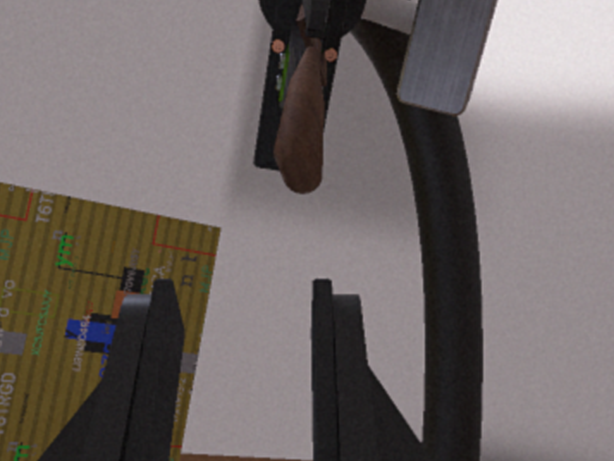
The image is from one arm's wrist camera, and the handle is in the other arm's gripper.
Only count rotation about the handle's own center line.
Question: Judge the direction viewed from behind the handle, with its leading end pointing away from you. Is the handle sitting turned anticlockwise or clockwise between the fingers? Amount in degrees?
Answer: 29° clockwise
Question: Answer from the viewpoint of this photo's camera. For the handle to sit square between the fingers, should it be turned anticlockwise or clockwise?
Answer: clockwise
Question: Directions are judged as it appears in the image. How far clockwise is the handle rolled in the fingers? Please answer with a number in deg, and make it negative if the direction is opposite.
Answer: -29
